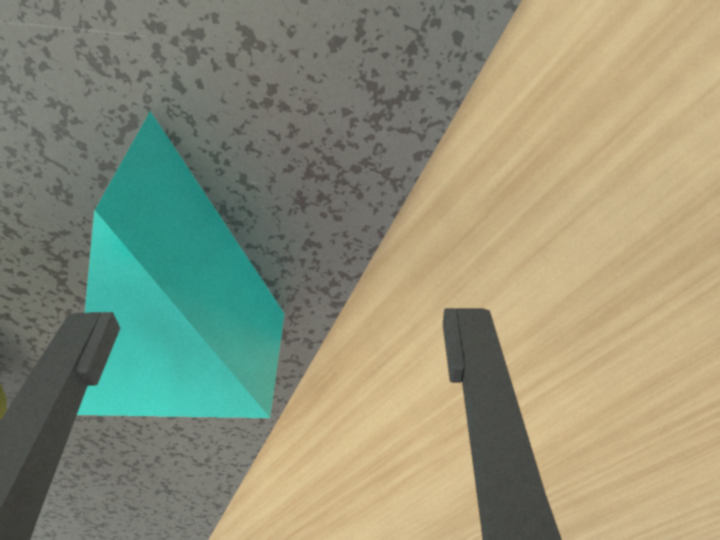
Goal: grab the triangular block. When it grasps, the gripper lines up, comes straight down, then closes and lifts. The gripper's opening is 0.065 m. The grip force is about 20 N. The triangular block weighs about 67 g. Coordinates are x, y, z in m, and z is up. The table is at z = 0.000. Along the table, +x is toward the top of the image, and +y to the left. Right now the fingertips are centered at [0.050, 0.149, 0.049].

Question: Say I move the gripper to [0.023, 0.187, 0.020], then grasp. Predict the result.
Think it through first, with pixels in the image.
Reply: Open fingertips: [39, 304] and [279, 301]
Their height above the table: 0.020 m
Way in: clear.
The fingers overlap it by 0.019 m from their tips.
Width at the pads: 0.035 m
Once gripped, the pads press on it about 20° from head-on.
Weight: about 67 g
Center of mass: [171, 306], 0.002 m horizontally from the middle of where it's gripped
The pads can hold that.
Answer: It's held firmly, and lifts cleanly.
